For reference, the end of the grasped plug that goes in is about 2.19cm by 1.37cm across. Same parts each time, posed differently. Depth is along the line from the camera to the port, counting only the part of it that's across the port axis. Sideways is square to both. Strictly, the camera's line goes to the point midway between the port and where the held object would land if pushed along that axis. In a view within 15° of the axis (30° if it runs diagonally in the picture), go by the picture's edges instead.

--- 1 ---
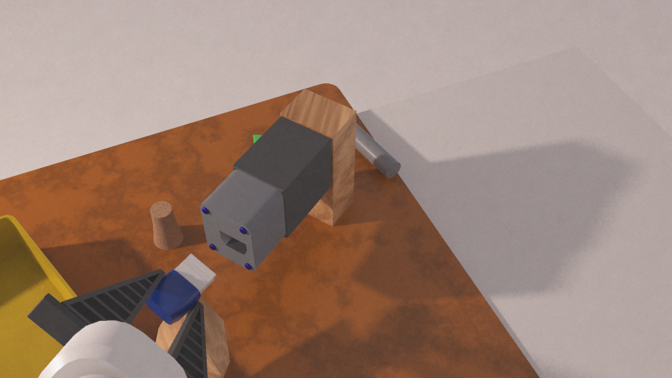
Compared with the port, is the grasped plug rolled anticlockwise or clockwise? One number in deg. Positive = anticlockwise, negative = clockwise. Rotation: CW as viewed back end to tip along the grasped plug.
-18
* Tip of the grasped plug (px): [202, 268]
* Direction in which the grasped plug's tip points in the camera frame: [0.57, -0.60, 0.56]

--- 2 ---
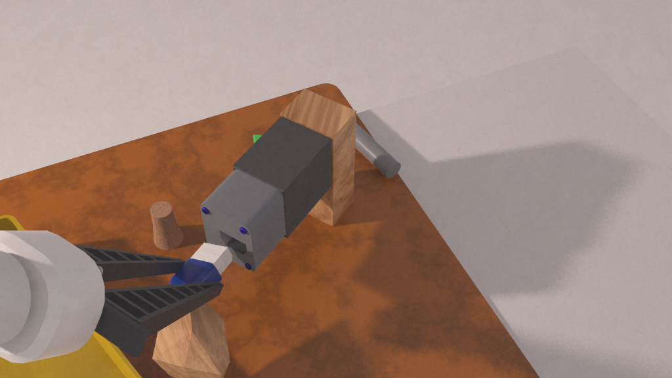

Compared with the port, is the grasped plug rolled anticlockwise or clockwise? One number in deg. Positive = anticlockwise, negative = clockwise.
+22
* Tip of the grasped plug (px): [220, 251]
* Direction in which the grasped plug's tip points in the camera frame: [0.50, -0.64, 0.59]

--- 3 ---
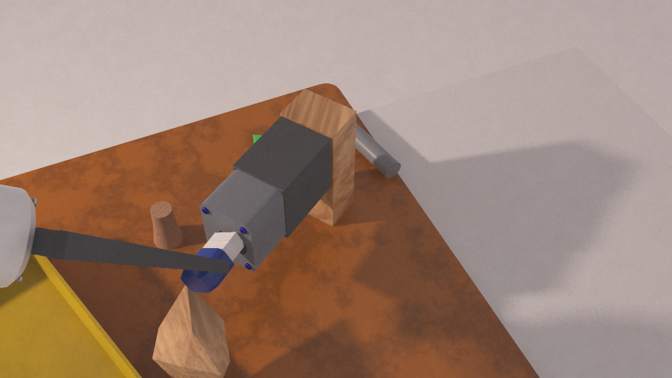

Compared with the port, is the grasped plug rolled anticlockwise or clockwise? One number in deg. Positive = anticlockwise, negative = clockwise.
+33
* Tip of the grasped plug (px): [231, 239]
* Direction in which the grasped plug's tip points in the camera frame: [0.48, -0.66, 0.58]

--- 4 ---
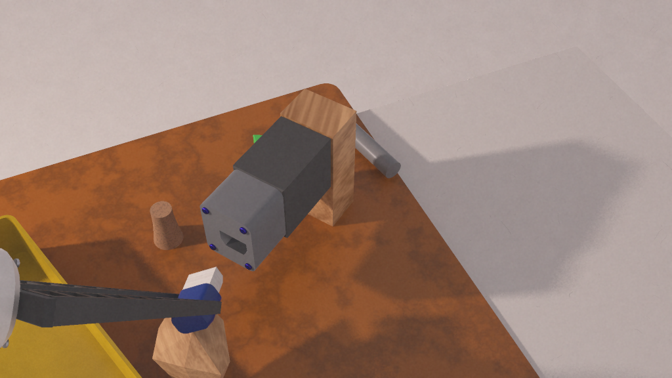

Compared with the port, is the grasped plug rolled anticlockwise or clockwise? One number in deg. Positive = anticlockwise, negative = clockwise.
+31
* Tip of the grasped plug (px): [207, 277]
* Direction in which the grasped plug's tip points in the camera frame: [0.14, -0.59, 0.80]

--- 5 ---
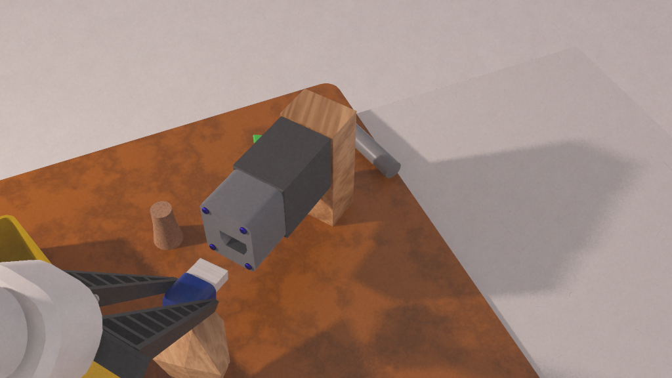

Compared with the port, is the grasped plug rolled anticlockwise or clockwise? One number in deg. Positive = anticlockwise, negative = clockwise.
0
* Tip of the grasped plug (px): [214, 271]
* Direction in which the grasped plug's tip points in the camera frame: [0.45, -0.54, 0.71]
